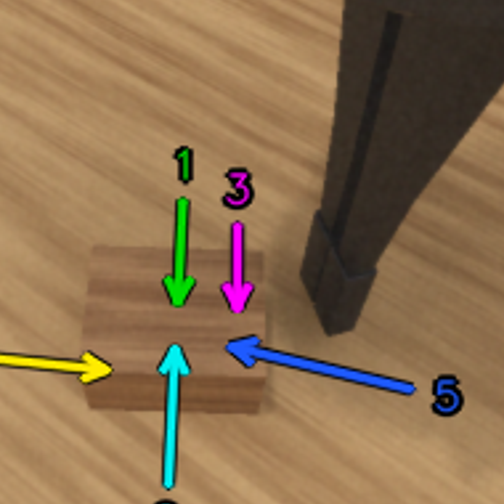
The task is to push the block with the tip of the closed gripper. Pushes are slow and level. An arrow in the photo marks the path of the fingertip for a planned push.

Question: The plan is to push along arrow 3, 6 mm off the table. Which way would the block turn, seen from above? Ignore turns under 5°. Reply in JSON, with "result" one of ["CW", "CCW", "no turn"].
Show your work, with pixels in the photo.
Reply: The push goes from (237, 226) to (237, 307).
In the photo, it goes mostly down.
The center of mass is at (175, 330). Projected to the push's height, it's at (176, 340).
The push's line passes right of the center of mass.
Pushing down, right of the center of mass, turns it clockwise.
Answer: {"result": "CW"}
